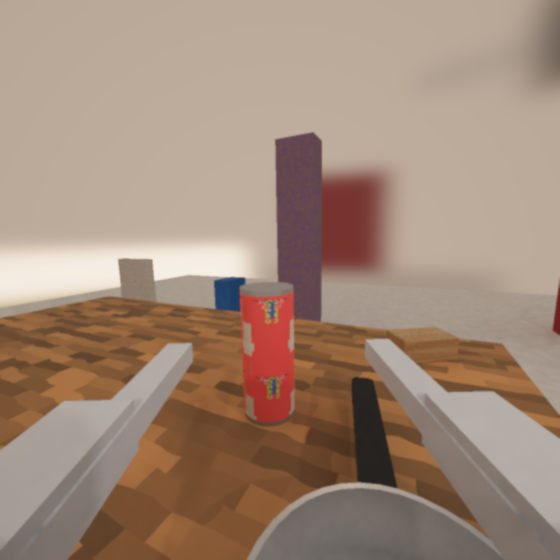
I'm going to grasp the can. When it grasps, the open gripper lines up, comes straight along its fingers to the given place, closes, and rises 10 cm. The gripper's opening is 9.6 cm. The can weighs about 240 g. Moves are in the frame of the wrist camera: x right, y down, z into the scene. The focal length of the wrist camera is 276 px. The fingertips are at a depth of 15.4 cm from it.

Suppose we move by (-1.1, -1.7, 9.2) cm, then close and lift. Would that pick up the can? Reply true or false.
false

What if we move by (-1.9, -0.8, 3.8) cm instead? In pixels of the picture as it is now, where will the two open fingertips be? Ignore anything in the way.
(183, 326) and (321, 323)

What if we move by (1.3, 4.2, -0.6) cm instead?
(212, 433) and (392, 428)
